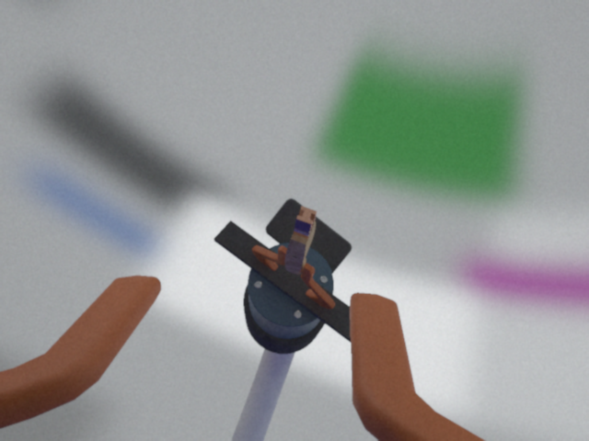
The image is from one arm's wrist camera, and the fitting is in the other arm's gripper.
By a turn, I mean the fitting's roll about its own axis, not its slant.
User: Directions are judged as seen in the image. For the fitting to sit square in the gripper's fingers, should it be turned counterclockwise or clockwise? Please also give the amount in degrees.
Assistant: Clockwise, 16°
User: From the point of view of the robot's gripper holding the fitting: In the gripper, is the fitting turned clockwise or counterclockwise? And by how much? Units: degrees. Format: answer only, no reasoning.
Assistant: Clockwise, 16°
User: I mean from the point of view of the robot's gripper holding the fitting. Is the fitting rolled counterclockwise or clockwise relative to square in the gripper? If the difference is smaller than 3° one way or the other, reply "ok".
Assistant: Clockwise
